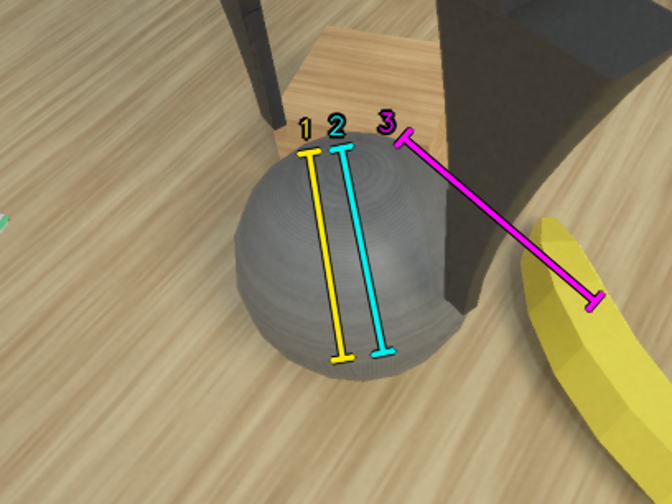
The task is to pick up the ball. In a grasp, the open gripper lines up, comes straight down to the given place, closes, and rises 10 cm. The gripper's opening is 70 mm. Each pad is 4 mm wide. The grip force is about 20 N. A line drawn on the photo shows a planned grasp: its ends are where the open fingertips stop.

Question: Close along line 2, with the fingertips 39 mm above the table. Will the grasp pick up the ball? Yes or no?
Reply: Yes
